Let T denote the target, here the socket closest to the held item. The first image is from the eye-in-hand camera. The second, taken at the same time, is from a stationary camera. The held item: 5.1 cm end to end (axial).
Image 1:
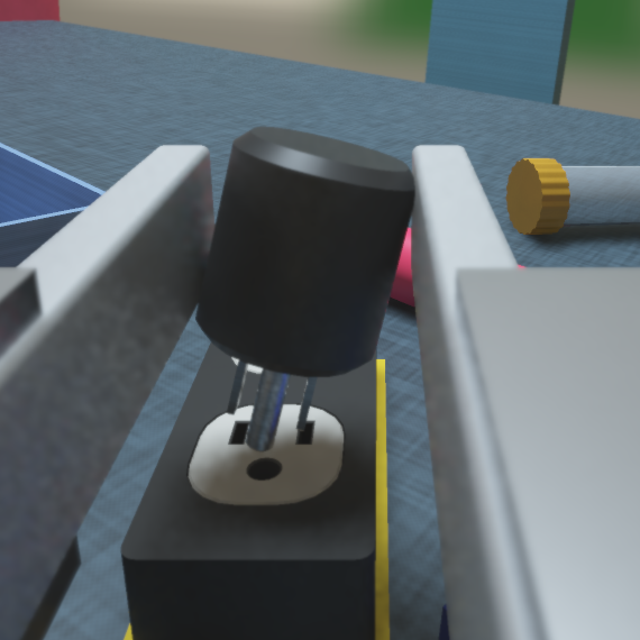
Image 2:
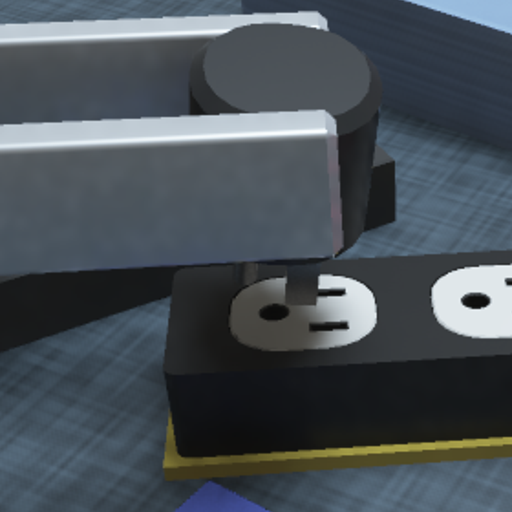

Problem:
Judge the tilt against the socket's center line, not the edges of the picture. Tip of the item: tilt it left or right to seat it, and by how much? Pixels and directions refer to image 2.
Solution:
Right by 7°
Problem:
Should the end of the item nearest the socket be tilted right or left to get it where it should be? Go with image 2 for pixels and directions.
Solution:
right
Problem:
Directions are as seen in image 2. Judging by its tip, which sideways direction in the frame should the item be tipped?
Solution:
Right
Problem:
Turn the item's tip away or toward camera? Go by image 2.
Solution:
toward
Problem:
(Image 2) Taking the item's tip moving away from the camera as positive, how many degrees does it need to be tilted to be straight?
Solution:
-14°
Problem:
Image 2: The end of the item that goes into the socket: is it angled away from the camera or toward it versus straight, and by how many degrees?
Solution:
Away from the camera, 14°
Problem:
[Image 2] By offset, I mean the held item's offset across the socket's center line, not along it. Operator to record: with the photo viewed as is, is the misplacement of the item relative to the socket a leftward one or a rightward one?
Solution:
Leftward
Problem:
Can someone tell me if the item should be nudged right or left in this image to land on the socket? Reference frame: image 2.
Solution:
It should be nudged right.
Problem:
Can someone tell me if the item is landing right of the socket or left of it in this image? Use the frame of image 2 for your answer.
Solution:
It's landing left of it.
